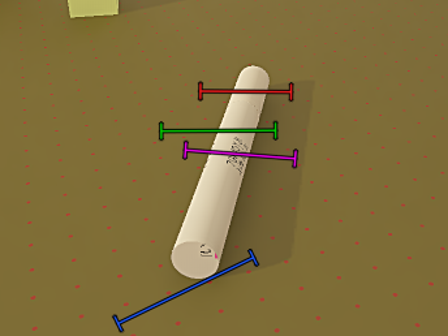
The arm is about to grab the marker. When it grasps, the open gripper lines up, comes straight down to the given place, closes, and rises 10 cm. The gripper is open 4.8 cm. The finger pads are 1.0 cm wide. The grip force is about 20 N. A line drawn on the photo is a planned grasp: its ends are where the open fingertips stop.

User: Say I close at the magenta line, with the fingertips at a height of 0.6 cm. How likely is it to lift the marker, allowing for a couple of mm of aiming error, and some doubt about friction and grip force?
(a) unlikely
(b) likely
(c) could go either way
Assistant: b
